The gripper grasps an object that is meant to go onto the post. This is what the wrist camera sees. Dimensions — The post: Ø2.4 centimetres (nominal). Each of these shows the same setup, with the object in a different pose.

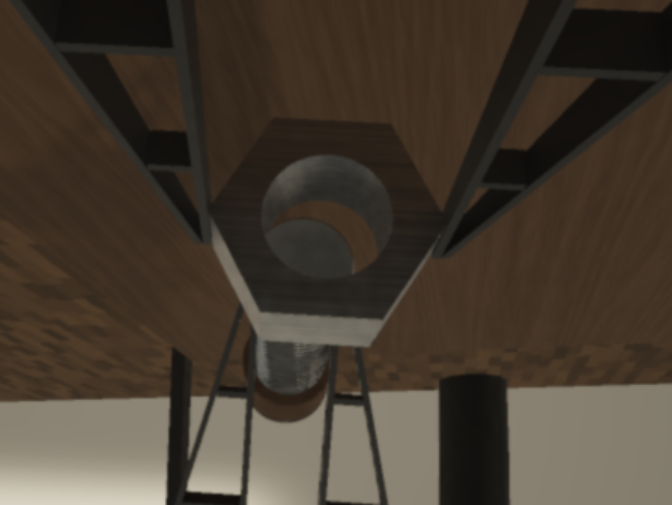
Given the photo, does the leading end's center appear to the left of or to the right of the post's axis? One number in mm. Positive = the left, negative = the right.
-3.2
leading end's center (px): (319, 254)
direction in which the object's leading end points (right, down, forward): [0.03, 0.18, 0.98]

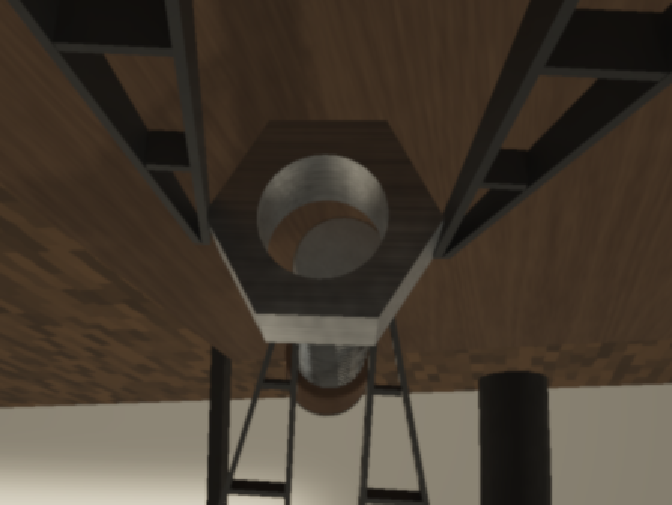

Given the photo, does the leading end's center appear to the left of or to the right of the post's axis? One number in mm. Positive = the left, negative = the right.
4.1
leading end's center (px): (324, 255)
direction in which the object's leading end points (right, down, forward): [0.13, 0.19, 0.97]

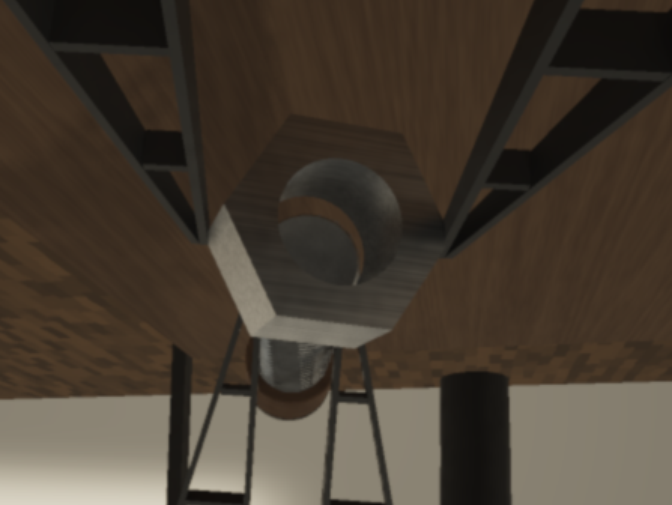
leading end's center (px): (308, 252)
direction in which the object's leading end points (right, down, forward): [-0.21, 0.11, 0.97]

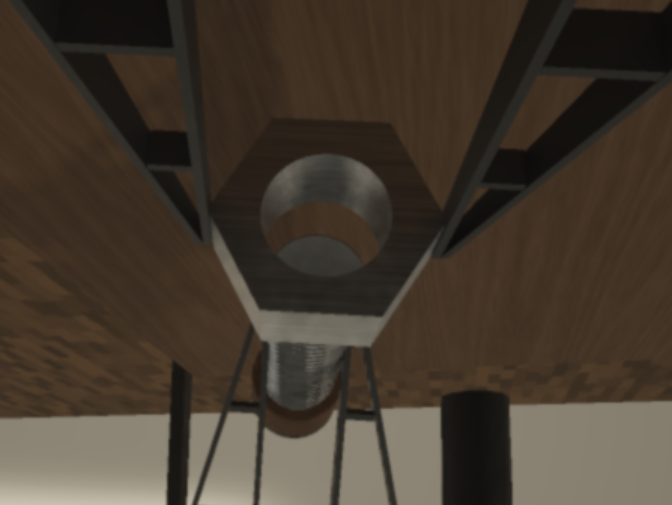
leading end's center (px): (320, 255)
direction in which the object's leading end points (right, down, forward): [0.04, 0.21, 0.98]

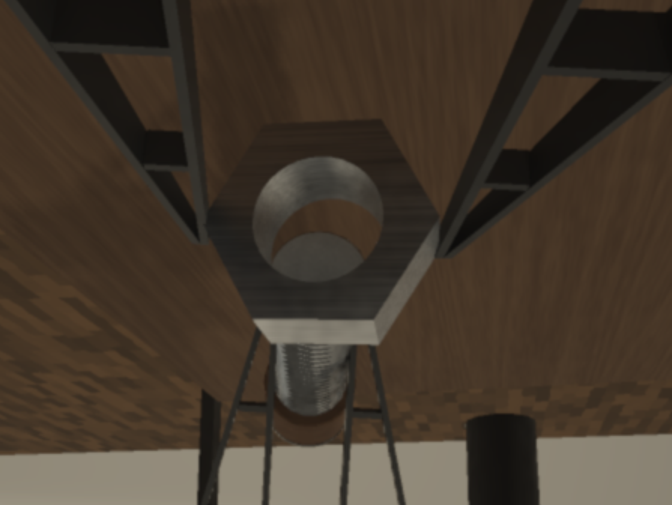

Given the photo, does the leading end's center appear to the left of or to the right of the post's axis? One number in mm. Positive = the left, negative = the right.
-1.8
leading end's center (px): (328, 254)
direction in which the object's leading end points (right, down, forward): [0.21, 0.16, 0.96]

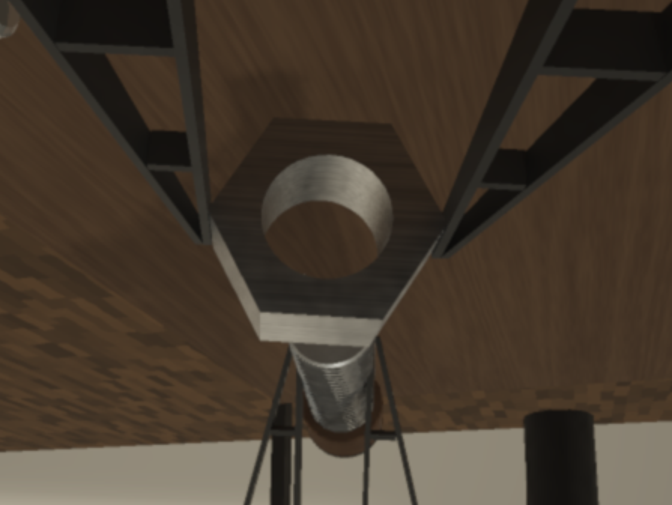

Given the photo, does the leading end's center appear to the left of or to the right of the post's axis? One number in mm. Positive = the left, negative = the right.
0.1
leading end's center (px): (319, 254)
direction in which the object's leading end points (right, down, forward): [0.03, 0.18, 0.98]

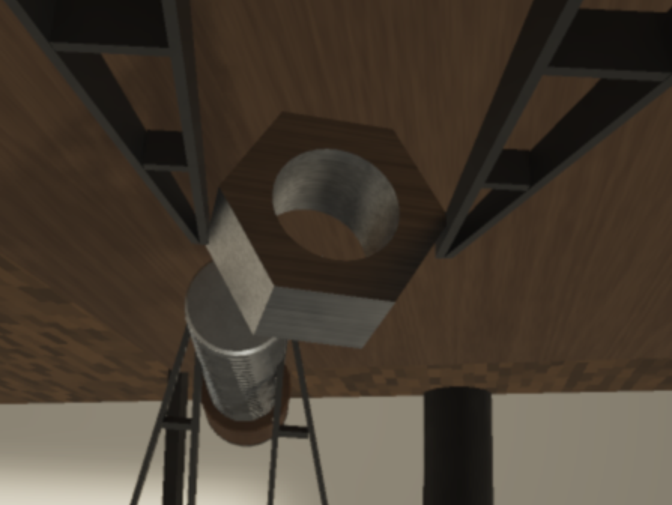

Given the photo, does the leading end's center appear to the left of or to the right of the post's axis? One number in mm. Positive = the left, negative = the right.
-15.0
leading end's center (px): (310, 259)
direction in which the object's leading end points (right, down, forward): [-0.16, 0.36, 0.92]
